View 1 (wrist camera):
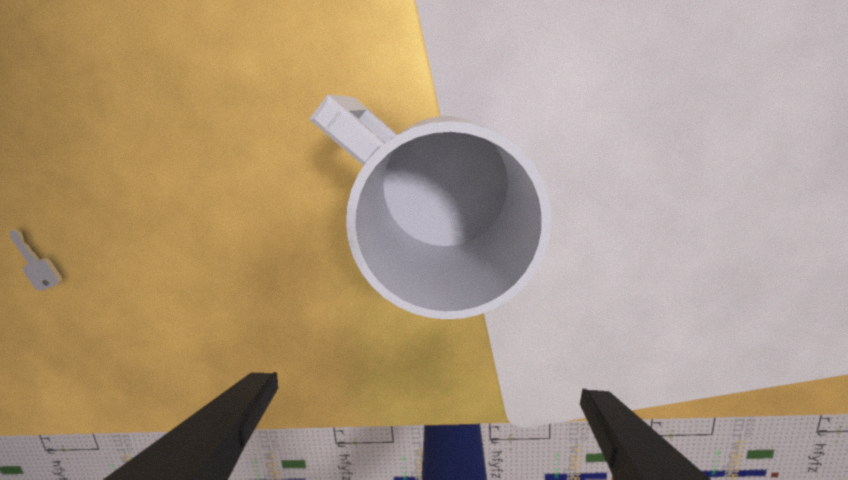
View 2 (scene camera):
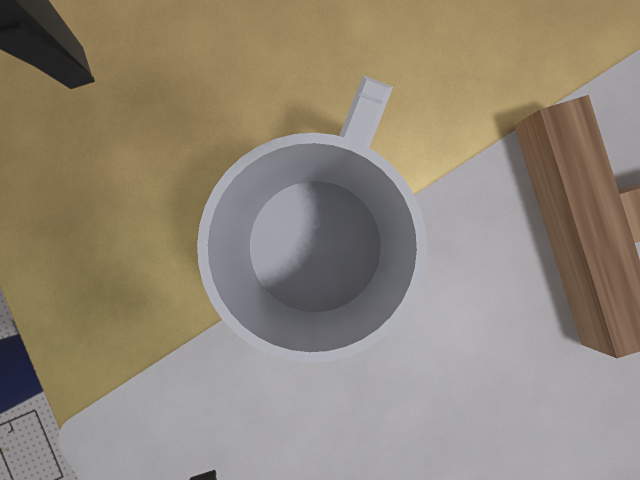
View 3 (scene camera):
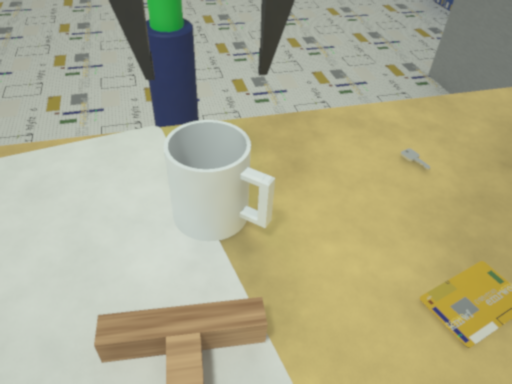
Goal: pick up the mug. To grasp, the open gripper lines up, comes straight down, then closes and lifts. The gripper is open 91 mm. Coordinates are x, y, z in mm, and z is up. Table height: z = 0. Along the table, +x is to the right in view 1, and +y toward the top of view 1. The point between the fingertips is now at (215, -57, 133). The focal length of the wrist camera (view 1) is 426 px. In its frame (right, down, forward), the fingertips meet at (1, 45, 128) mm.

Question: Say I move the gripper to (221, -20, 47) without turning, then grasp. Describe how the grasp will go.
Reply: It's held firmly, and lifts cleanly.

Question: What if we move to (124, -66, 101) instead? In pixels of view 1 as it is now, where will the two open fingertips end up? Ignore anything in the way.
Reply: (80, 343) and (312, 355)

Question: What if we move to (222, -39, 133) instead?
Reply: (298, 327) and (614, 343)

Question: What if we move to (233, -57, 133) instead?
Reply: (338, 381) and (643, 397)

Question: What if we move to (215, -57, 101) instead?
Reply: (309, 326) and (553, 338)

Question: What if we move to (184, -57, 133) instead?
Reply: (178, 377) and (476, 393)

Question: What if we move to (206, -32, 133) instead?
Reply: (240, 305) and (560, 320)
